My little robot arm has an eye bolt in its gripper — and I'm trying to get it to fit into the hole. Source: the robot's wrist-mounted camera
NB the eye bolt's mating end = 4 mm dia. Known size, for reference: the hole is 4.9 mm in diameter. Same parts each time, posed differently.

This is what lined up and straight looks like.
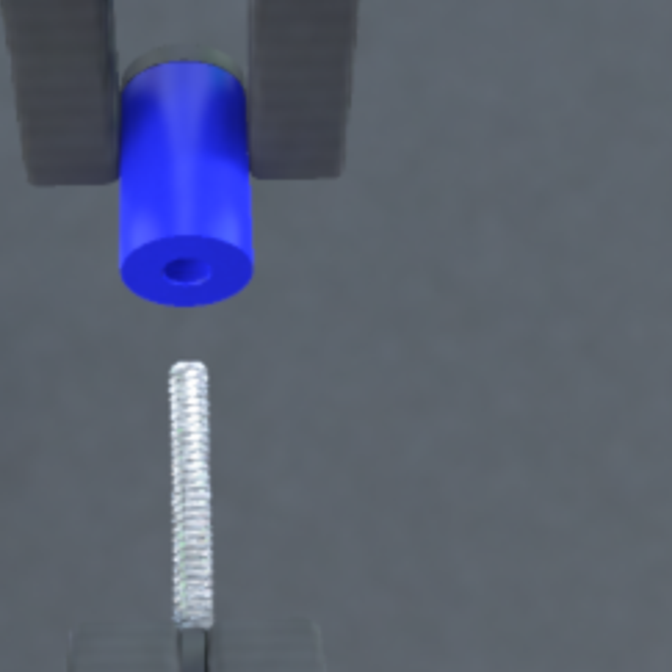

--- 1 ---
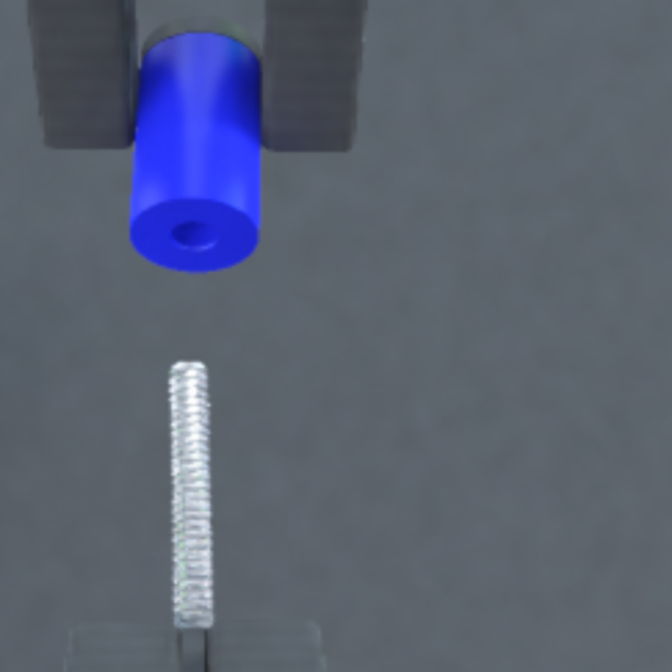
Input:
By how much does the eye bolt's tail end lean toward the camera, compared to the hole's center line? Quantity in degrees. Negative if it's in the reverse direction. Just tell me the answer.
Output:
-1
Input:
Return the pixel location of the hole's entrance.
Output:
(194, 236)
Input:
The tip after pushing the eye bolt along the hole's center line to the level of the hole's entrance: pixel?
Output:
(194, 228)

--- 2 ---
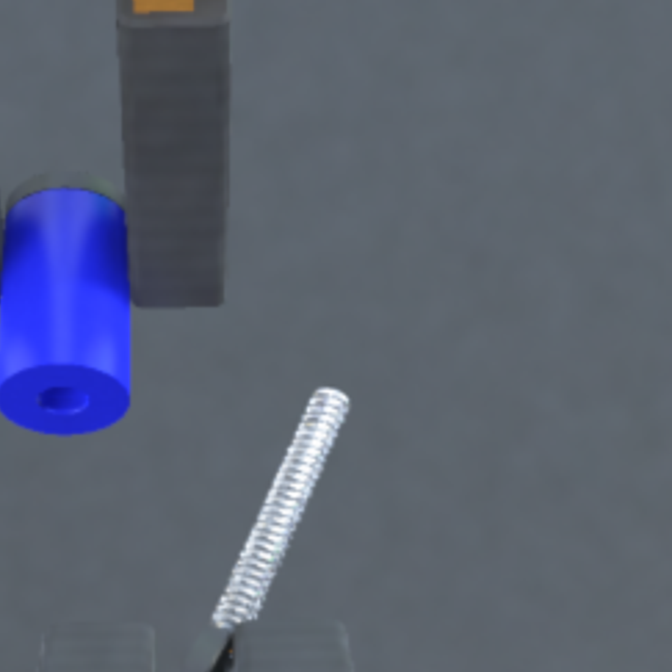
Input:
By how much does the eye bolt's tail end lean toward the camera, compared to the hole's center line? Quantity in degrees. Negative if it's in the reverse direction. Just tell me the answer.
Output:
-1
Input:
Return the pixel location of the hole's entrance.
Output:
(63, 400)
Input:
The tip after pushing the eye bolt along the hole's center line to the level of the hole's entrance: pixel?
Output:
(331, 384)

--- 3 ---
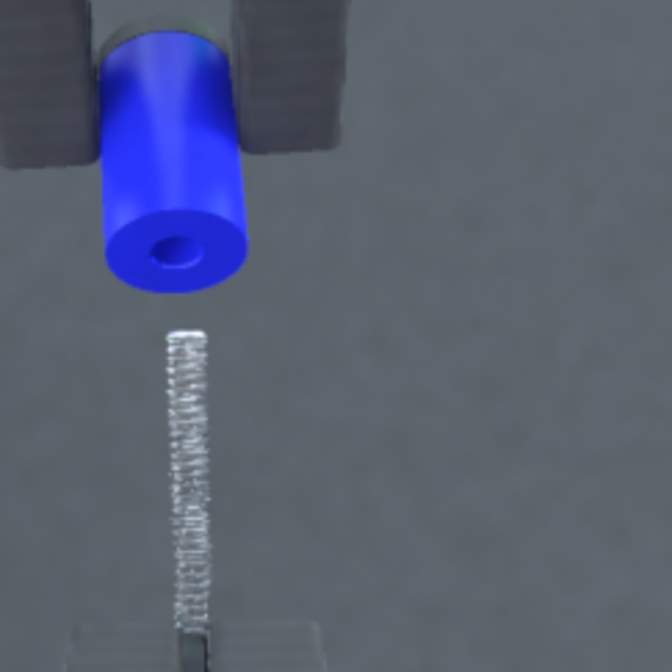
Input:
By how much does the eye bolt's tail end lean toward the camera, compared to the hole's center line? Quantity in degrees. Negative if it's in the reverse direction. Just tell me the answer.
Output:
-23
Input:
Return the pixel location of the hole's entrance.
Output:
(176, 252)
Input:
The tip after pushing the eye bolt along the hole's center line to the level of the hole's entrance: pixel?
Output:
(181, 259)

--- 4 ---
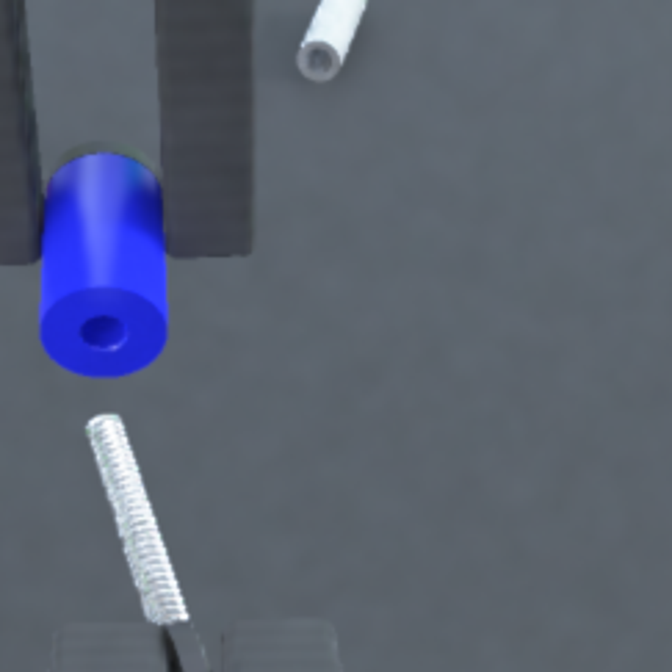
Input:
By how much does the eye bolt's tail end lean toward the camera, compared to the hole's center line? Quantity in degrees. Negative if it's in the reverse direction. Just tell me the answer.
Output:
+1
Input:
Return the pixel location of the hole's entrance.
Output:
(103, 333)
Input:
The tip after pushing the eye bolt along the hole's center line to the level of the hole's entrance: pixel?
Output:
(104, 352)
